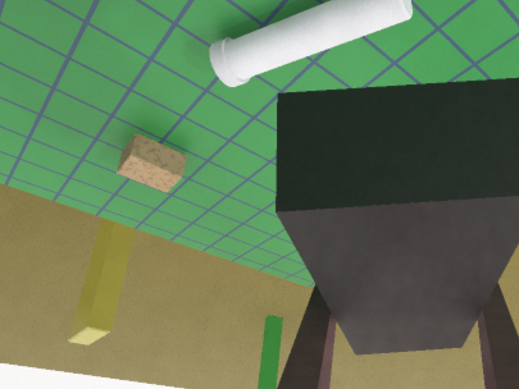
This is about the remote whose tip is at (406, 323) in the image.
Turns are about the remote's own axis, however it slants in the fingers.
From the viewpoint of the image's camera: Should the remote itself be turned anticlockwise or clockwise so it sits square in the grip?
clockwise
